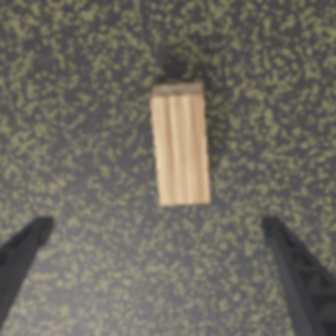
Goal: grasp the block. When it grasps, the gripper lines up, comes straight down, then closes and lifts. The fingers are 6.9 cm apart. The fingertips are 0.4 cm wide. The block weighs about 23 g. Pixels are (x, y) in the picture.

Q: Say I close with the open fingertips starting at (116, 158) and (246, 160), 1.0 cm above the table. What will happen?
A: It's held firmly, and lifts cleanly.
